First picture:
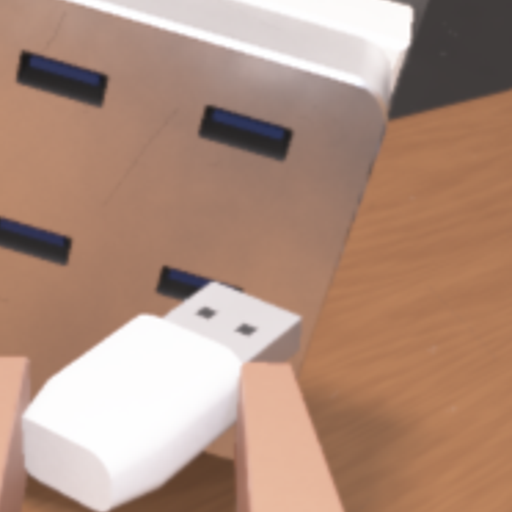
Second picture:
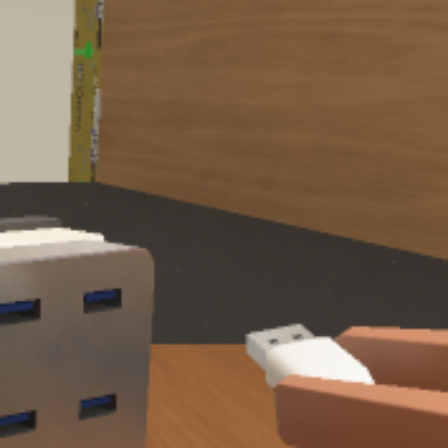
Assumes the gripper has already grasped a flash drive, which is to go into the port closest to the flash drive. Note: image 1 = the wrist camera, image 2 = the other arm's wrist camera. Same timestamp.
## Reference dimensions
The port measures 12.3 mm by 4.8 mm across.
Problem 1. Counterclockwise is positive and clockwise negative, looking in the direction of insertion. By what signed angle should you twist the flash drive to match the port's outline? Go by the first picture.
-12.4°
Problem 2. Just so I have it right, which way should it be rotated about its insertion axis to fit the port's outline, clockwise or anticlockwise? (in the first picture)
Clockwise
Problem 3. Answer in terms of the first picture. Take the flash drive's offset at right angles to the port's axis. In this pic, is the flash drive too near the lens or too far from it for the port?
Too far
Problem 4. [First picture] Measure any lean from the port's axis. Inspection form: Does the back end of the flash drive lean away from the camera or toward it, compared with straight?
The back end leans 11.2° away from the camera.
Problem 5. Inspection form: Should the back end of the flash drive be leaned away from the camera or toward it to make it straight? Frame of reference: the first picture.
The back end should be leaned 11.2° toward the camera.
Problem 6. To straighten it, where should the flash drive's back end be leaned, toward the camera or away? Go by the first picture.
It should be leaned toward the camera.
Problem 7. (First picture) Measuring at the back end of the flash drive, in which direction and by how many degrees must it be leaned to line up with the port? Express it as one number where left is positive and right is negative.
-27.0°
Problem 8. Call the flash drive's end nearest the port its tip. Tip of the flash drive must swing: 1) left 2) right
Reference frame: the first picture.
1
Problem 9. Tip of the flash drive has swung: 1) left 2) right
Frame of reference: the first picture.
2
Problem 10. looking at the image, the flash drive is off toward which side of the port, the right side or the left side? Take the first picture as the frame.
the right side
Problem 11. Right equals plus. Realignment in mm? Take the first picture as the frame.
-7.2 mm
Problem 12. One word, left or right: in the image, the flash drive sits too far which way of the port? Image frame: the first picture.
right
